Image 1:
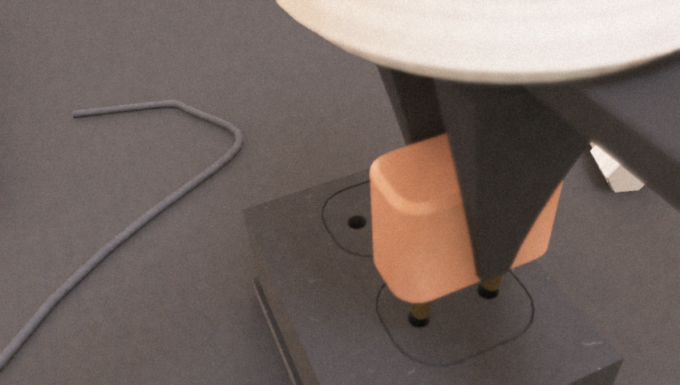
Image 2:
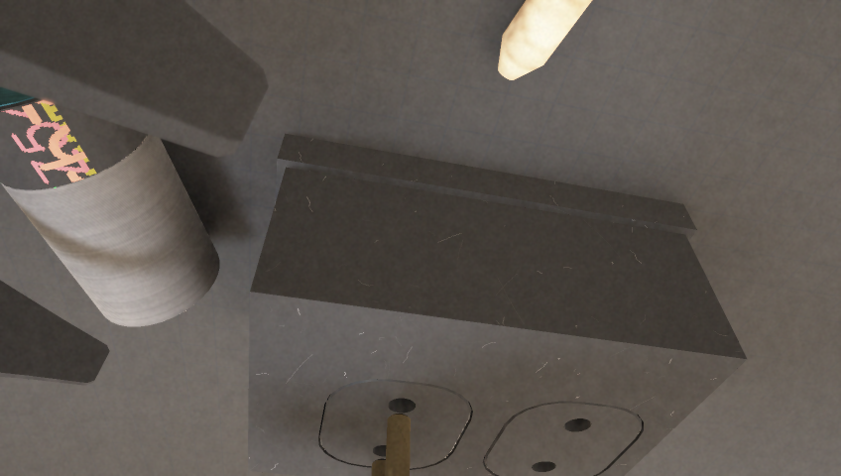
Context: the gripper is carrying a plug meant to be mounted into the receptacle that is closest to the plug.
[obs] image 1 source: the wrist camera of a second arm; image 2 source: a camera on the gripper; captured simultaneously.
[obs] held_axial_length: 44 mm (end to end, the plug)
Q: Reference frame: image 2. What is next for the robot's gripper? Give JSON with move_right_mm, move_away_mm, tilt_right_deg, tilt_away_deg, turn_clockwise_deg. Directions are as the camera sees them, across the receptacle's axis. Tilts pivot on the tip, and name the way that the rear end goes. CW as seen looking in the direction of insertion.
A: {"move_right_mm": 0.4, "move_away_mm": -0.1, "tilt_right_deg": 0, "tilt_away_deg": 0, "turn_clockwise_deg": 0}

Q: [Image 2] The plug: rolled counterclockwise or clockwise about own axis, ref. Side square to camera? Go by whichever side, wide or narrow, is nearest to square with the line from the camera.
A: clockwise
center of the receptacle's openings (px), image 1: [454, 304]
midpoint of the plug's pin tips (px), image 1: [456, 298]
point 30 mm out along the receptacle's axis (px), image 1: [462, 214]
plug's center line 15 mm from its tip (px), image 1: [460, 256]
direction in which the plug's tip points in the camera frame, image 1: [0.07, 0.74, 0.67]
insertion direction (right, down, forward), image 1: [0.07, 0.74, 0.67]
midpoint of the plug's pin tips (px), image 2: [390, 441]
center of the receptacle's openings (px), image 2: [392, 429]
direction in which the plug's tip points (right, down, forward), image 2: [0.00, -0.69, 0.72]
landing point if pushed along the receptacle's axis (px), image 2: [390, 429]
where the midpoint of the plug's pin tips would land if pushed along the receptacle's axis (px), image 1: [455, 305]
